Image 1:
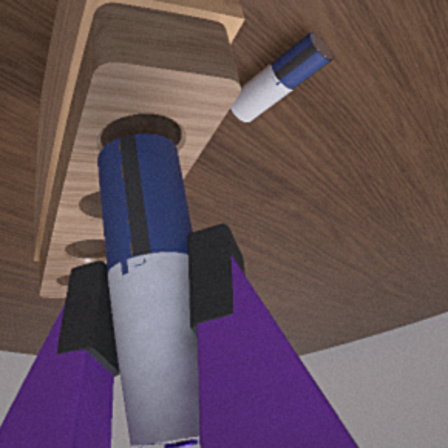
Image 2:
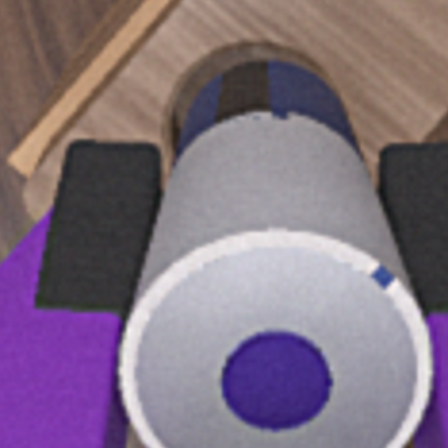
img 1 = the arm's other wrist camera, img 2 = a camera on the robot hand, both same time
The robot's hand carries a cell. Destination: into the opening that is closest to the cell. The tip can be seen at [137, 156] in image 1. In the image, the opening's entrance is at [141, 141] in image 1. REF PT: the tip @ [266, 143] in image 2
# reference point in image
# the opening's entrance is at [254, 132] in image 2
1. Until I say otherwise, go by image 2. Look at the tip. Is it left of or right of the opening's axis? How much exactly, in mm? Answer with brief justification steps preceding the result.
Tip at [266, 143], opening at [254, 132]
Gap along the axis ≈ 4.5 mm
Pushed straight in, it lands at [265, 134]
Its miss has a component of 10.2 px right
Scale that way ≈ 7.92 px/mm
Offset = 10.2 / 7.92 = 1.3 mm
Final answer: Right, 1.3 mm

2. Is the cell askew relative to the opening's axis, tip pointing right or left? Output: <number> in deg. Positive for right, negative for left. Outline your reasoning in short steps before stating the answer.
Tip at [266, 143]
50 mm back along its center line: [272, 279]
If it were straight, that would be at [297, 288]
The difference has a component of 25.1 px left
At about 12.13 px/mm, that's 25.1 / 12.13 = 2.1 mm
Its tail end leans asin(2.1 / 50) = 2° that way, so its tip points right
Final answer: 2

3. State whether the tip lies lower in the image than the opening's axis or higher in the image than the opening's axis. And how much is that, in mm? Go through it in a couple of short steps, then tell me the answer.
Tip at [266, 143], opening at [254, 132]
Gap along the axis ≈ 4.5 mm
Pushed straight in, it lands at [265, 134]
Its miss has a component of 2.6 px down in the image
Scale that way ≈ 7.64 px/mm
Offset = 2.6 / 7.64 = 0.3 mm
Final answer: Lower, 0.3 mm

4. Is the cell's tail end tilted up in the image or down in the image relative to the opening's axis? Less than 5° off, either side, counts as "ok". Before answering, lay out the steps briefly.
Tip at [266, 143]
50 mm back along its center line: [272, 279]
If it were straight, that would be at [297, 288]
The difference has a component of 8.7 px up in the image
At about 11.1 px/mm, that's 8.7 / 11.1 = 0.8 mm
Its tail end leans asin(0.8 / 50) = 1° that way, so its tip points down in the image
Final answer: ok
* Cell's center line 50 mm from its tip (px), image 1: [165, 350]
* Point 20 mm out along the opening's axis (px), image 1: [147, 209]
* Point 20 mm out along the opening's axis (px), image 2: [262, 174]
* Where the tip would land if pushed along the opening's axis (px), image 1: [136, 142]

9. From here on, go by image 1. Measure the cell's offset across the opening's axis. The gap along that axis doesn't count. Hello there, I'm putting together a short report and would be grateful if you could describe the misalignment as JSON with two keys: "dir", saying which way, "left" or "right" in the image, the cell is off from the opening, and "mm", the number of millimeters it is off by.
{"dir": "left", "mm": 1.3}

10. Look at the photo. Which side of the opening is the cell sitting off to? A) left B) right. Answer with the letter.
A

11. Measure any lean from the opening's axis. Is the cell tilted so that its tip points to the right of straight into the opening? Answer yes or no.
no

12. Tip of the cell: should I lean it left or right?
Right.
